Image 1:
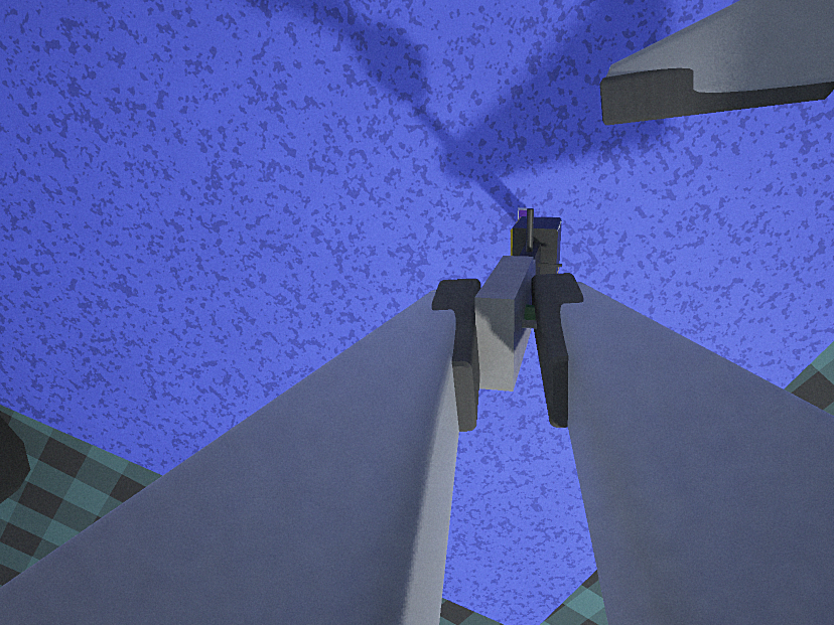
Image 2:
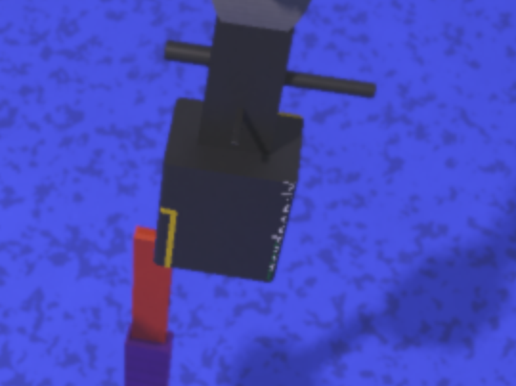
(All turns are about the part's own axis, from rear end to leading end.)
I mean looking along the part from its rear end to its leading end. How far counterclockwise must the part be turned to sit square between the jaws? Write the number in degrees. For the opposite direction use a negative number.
3

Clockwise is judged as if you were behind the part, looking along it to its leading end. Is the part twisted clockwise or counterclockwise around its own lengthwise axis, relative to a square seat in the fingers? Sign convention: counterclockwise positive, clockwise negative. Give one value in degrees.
-3
